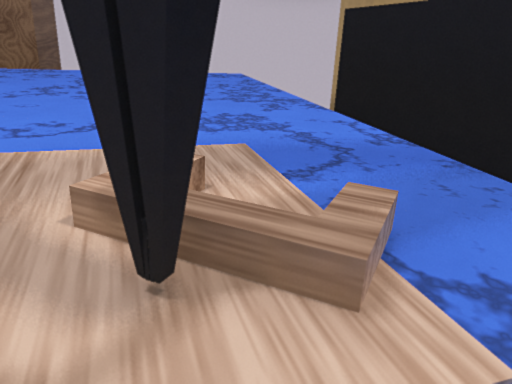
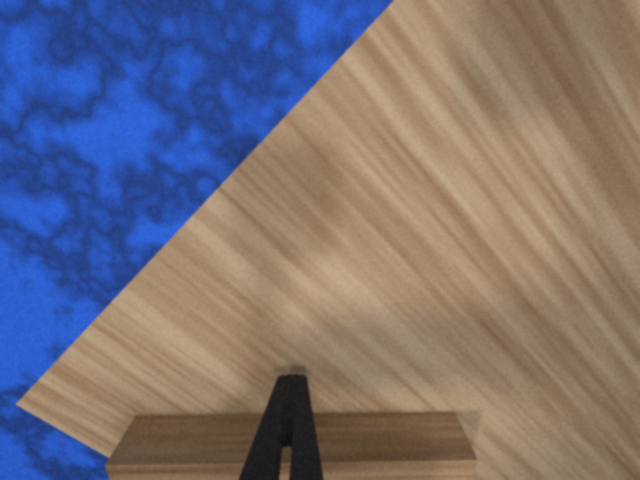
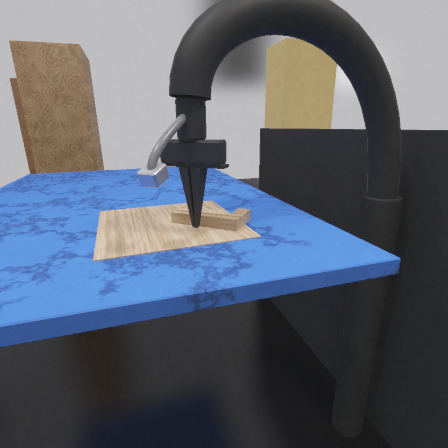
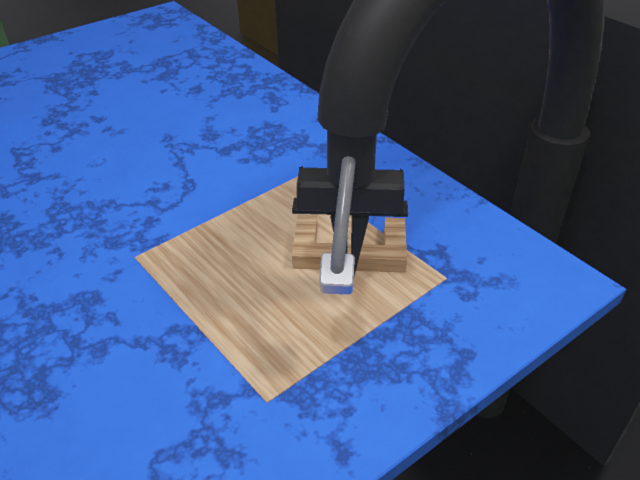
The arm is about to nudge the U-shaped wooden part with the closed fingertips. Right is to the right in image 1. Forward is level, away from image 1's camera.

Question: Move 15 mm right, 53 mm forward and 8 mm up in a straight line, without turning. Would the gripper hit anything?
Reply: Yes.
